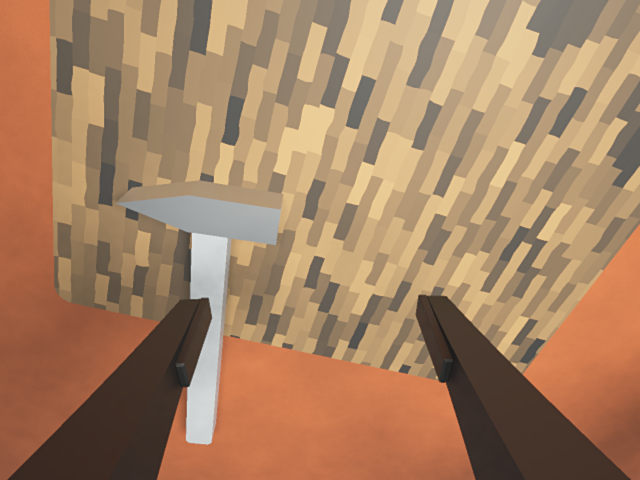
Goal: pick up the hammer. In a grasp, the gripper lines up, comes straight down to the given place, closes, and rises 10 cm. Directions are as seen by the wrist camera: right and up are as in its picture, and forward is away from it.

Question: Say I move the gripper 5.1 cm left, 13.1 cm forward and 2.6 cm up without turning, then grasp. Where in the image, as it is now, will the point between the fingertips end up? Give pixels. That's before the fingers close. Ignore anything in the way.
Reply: [236, 230]

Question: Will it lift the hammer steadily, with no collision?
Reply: Yes.

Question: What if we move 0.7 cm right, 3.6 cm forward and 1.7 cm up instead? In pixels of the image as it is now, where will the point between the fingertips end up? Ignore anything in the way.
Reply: [333, 247]

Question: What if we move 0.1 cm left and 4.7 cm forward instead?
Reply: [313, 286]

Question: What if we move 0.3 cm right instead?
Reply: [323, 305]

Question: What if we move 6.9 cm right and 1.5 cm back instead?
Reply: [579, 315]
